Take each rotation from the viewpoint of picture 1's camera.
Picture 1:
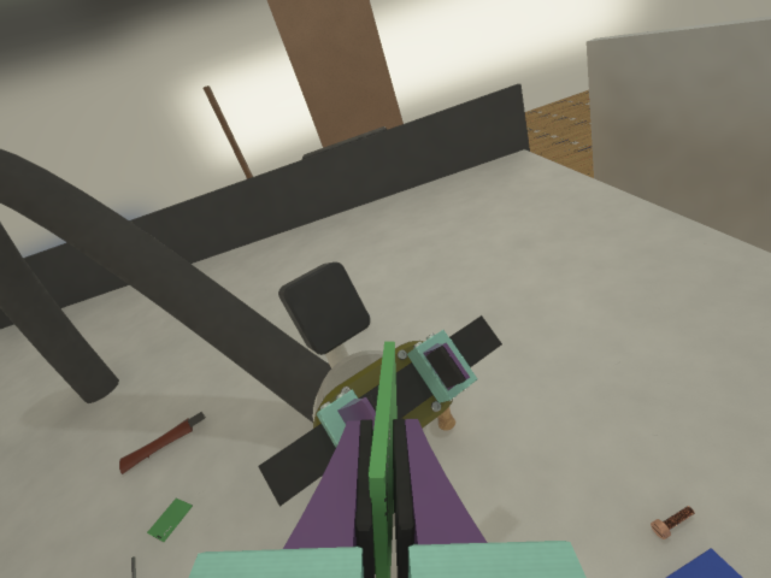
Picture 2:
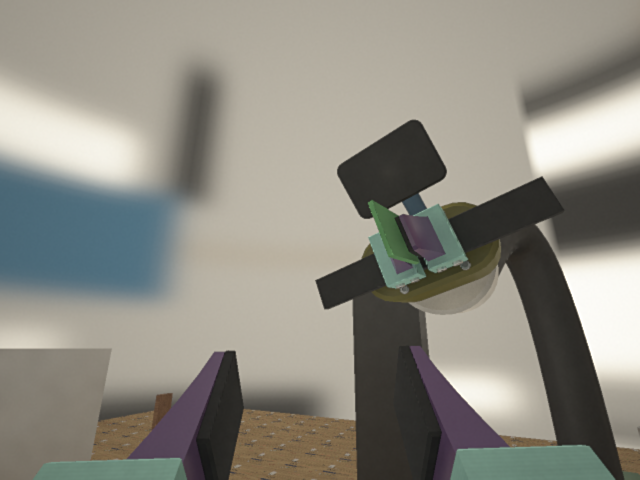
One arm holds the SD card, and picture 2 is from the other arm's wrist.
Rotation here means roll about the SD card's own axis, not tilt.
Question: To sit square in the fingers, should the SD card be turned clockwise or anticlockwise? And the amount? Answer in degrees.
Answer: Clockwise, 1°
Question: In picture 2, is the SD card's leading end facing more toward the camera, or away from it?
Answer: Toward
